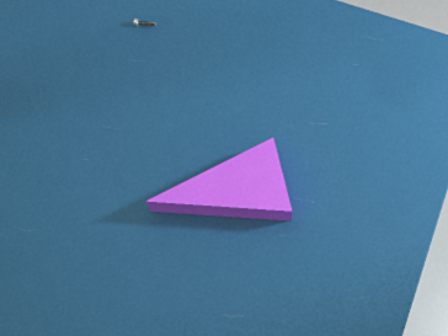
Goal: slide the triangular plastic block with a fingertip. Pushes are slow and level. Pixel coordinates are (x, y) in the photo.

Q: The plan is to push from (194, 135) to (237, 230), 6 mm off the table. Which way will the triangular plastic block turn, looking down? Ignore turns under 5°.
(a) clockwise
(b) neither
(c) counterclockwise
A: c
